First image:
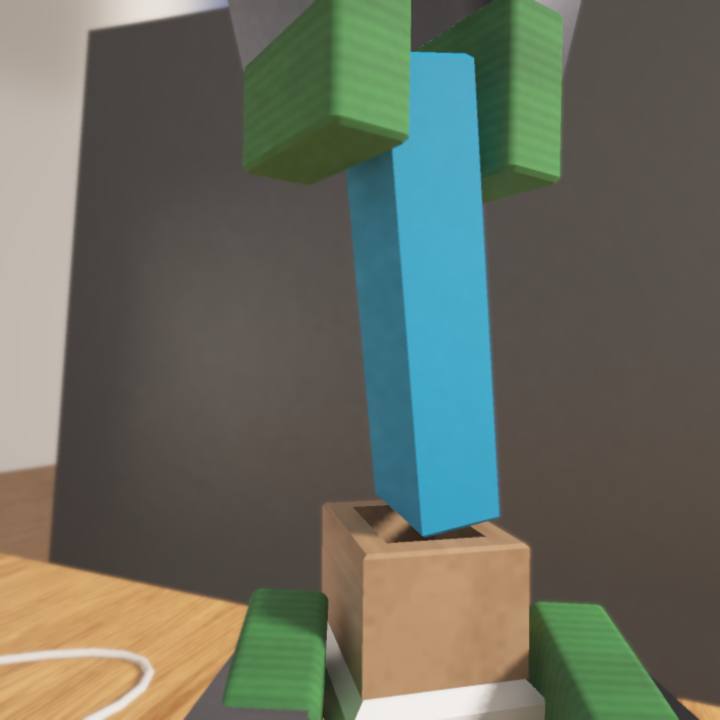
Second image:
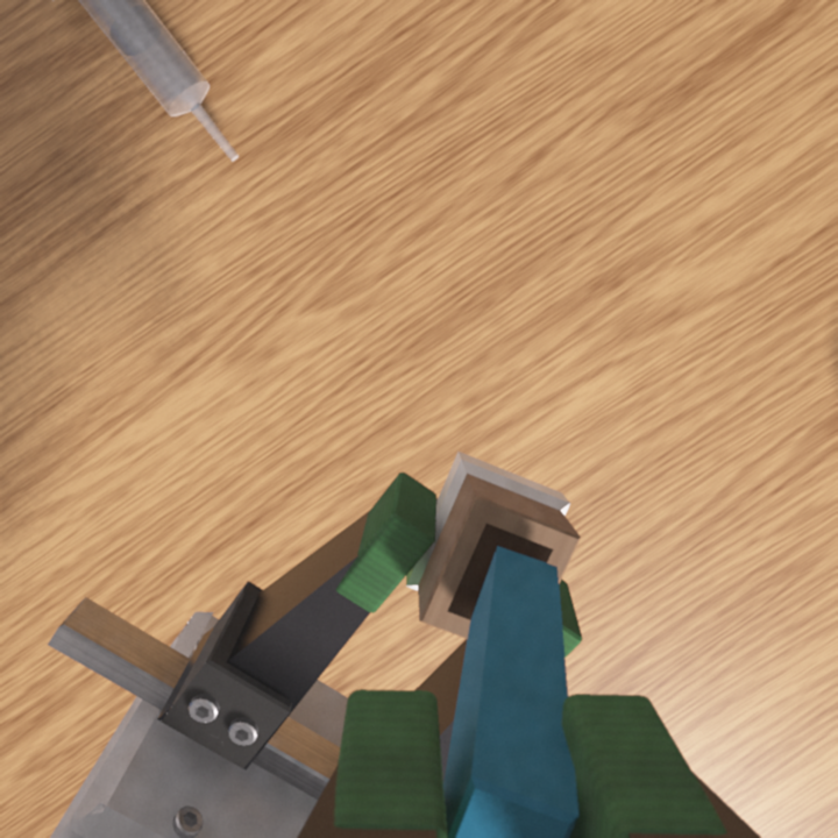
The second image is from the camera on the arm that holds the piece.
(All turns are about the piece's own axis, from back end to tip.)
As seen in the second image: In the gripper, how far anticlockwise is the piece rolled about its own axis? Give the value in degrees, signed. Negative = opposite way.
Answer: -15
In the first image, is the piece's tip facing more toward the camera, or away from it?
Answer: Away
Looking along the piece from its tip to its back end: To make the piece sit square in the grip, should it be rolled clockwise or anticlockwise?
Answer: Clockwise
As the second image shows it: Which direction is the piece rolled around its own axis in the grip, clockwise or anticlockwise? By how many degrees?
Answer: Clockwise, 15 deg
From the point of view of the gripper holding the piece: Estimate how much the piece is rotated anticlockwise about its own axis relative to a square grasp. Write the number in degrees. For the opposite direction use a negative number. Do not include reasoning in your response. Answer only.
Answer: -15
